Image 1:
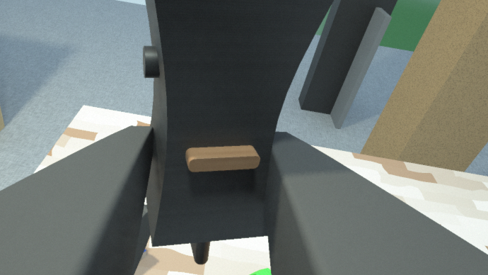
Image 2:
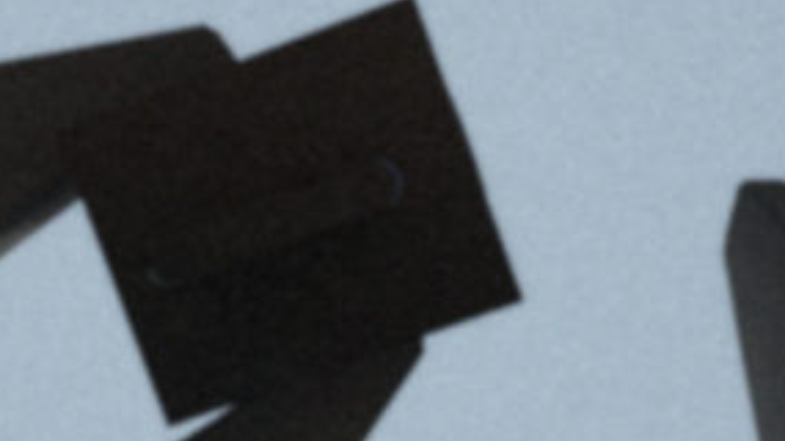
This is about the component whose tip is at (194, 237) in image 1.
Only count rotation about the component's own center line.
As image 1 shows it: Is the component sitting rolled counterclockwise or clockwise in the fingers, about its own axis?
counterclockwise
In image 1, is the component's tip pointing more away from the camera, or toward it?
away
